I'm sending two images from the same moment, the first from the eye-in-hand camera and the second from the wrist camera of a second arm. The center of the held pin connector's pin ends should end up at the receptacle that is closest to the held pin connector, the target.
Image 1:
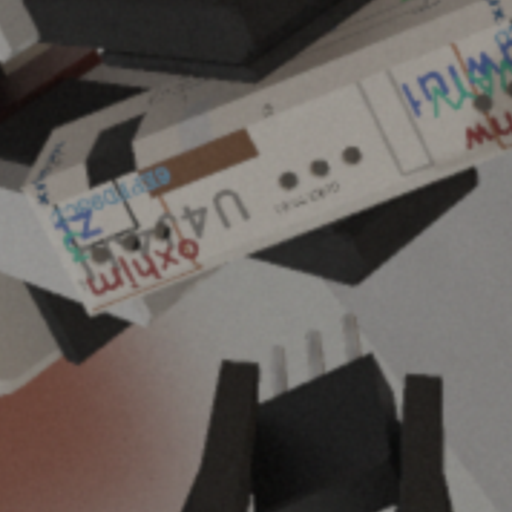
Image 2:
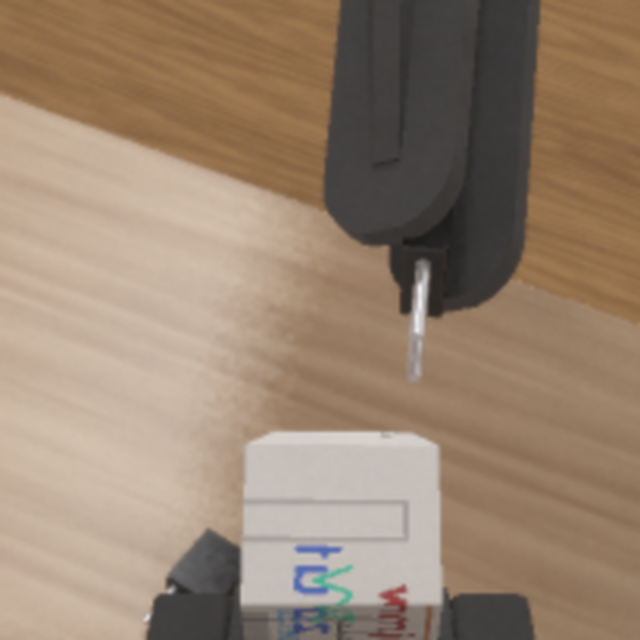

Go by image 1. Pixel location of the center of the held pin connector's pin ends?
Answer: (313, 335)

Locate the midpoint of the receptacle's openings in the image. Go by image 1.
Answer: (320, 168)

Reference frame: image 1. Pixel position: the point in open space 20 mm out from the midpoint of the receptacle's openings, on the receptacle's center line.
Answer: (298, 270)

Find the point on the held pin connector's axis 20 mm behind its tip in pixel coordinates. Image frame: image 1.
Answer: (330, 481)

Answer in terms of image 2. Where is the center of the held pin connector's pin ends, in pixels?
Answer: (414, 357)

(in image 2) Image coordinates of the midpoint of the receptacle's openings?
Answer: (355, 558)

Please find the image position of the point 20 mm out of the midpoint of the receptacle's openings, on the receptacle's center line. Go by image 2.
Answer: (355, 371)

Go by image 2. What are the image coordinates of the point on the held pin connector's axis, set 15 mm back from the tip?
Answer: (427, 241)

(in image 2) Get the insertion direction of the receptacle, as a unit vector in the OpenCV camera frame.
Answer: [0.00, 0.86, -0.51]

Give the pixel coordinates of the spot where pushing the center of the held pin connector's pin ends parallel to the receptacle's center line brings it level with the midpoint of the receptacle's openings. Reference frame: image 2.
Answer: (417, 553)

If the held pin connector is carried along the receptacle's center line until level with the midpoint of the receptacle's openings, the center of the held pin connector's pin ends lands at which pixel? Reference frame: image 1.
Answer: (334, 222)

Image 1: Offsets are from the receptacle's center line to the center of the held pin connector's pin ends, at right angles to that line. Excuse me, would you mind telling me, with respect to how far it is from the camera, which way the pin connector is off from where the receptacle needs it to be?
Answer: Too far from the camera

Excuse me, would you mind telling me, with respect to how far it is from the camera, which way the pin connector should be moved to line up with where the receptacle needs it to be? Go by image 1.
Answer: Nearer the camera

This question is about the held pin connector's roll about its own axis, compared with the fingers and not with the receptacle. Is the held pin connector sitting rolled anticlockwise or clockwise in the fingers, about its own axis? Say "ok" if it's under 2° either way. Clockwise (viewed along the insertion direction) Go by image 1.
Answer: Anticlockwise

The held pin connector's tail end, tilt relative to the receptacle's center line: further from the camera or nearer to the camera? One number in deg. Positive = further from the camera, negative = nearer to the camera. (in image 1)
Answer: 0

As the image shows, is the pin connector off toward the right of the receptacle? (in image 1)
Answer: Yes

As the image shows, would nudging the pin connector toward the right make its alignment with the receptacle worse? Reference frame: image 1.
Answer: Yes

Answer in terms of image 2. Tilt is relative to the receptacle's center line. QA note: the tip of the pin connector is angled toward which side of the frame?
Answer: Left

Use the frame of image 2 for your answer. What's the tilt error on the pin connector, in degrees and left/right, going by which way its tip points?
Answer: 6° left

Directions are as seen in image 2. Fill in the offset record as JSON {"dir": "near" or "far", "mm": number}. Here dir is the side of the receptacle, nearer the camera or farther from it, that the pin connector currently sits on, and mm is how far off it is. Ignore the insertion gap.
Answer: {"dir": "near", "mm": 1.1}

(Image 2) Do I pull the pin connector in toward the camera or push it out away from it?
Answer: Push it out away from the camera, 1.1 mm.
